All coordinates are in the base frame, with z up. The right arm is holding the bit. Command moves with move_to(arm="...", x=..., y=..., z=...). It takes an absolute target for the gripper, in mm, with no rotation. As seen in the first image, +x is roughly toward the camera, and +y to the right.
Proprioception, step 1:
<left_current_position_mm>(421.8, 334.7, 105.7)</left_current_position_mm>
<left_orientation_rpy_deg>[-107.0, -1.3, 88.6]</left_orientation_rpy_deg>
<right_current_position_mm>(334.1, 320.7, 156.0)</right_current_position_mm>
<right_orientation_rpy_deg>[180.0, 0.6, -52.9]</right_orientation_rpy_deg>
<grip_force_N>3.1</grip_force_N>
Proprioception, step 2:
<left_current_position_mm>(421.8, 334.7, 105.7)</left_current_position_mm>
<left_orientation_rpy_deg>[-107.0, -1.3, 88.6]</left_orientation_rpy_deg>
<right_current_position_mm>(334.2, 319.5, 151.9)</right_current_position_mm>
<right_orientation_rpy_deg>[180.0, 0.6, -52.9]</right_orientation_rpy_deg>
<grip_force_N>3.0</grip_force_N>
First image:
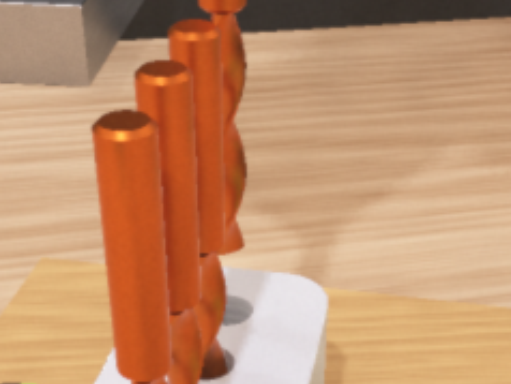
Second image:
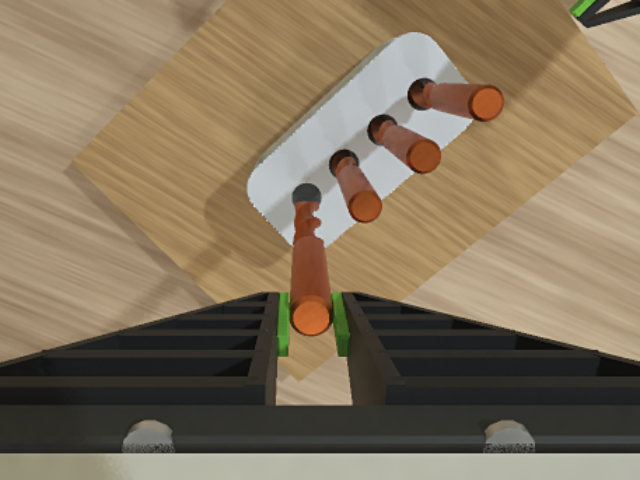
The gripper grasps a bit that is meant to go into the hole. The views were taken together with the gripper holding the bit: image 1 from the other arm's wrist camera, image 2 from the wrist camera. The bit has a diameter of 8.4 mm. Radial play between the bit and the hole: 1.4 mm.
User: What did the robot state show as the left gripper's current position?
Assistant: (421.8, 334.7, 105.7)
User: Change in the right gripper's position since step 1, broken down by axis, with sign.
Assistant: (0.1, -1.2, -4.1)
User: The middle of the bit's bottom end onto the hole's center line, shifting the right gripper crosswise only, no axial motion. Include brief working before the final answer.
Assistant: Now at (334.2, 319.5, 151.9)
Move by (-0.2, -0.2, 0.0)
x: 334.2 - 0.2 = 334.0
y: 319.5 - 0.2 = 319.3
z: 151.9 + 0.0 = 151.9
Final answer: move_to(arm="right", x=334.0, y=319.3, z=151.9)
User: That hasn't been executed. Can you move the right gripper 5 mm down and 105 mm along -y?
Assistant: move_to(arm="right", x=334.2, y=214.5, z=146.9)
